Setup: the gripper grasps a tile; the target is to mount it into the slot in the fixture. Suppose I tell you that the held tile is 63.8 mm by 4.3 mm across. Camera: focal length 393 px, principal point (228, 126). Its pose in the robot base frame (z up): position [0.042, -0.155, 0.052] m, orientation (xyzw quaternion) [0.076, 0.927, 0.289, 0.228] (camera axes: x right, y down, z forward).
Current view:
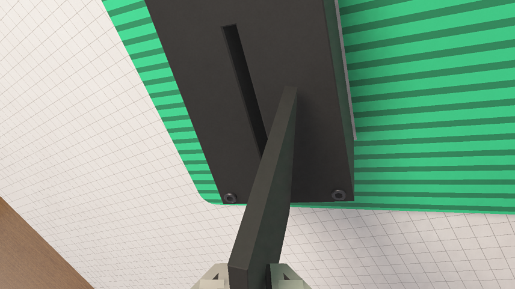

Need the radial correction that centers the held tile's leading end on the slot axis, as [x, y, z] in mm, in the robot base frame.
[9.5, -21.4, 1.4]
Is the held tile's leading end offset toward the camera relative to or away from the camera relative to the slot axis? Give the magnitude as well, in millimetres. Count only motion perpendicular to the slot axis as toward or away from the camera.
15.3 mm away
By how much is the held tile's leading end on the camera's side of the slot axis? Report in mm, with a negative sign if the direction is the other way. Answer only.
-15.3
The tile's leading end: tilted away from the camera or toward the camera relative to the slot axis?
toward
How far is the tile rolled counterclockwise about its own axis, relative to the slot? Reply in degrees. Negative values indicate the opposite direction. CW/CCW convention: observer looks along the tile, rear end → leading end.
-14
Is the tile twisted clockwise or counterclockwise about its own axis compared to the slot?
clockwise
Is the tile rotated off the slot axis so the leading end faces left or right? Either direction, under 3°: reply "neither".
neither
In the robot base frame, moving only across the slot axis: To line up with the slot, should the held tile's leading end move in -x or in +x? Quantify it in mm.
9.5 mm +x
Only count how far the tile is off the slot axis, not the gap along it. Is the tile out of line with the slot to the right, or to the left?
right
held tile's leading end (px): (287, 156)
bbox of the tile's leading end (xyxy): [279, 85, 297, 211]
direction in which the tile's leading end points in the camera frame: [0.28, -0.60, 0.75]
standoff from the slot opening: 3.2 mm
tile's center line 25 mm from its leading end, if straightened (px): (278, 202)
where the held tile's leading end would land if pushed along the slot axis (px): (288, 151)
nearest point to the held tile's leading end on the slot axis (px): (250, 112)
